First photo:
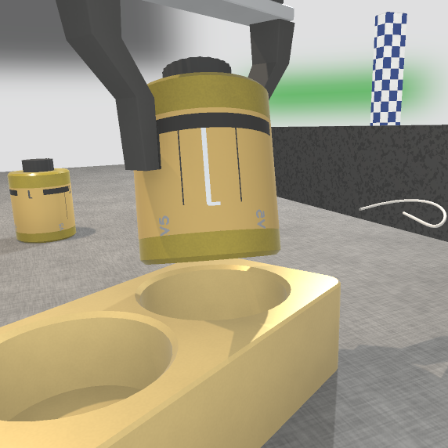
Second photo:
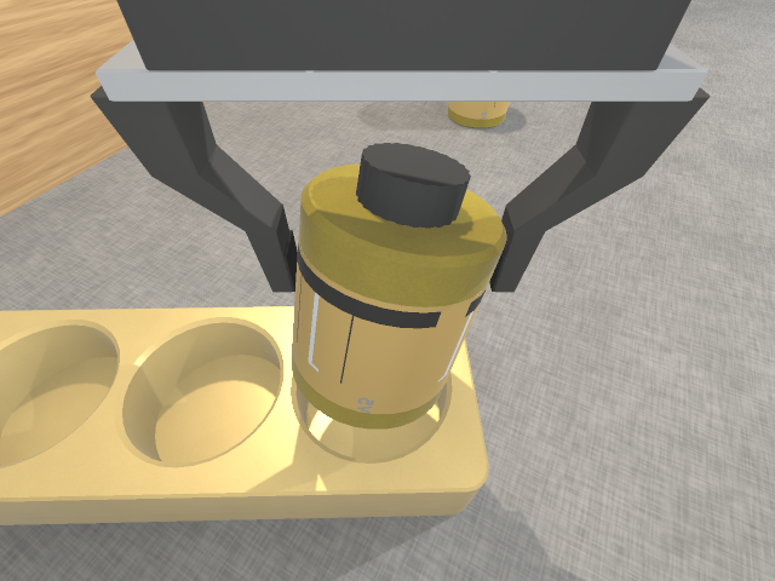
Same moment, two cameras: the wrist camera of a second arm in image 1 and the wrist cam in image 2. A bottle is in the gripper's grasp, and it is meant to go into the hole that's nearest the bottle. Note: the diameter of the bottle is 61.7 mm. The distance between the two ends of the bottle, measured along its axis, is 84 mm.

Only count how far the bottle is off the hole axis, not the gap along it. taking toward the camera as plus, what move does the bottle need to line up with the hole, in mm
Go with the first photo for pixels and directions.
-0.9 mm

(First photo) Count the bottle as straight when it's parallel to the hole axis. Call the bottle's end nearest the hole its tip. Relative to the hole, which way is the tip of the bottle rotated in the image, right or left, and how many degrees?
Right, 2.2 degrees

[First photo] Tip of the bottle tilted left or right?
Right

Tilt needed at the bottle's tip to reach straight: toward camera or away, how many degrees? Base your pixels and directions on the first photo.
Away, 16.0°
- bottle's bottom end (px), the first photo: [211, 259]
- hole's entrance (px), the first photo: [213, 287]
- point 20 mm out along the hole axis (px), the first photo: [211, 245]
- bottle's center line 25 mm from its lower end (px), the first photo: [206, 203]
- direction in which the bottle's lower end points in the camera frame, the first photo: [0.08, 1.00, -0.03]
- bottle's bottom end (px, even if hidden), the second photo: [368, 363]
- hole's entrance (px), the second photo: [371, 379]
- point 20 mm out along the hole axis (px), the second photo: [370, 355]
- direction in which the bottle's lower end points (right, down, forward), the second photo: [-0.18, 0.78, 0.59]
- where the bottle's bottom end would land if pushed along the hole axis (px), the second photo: [369, 379]
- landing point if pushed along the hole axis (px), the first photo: [212, 288]

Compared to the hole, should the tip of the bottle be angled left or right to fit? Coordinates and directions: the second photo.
Right.

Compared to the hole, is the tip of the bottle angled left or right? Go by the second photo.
Left.

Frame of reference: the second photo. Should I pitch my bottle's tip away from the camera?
Yes.

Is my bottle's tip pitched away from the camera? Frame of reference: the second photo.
No.
